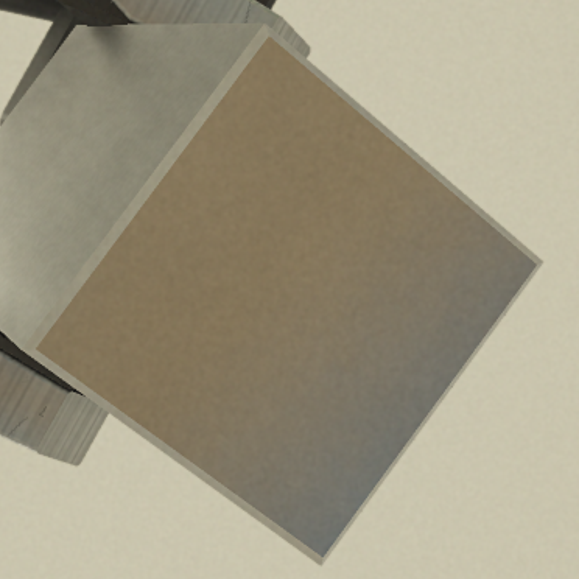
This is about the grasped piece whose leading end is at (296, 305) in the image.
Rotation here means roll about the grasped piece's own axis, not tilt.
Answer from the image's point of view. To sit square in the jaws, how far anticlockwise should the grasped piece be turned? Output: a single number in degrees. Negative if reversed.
+8
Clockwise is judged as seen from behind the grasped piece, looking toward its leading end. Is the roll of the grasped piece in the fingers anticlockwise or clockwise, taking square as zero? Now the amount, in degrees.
Anticlockwise, 8°
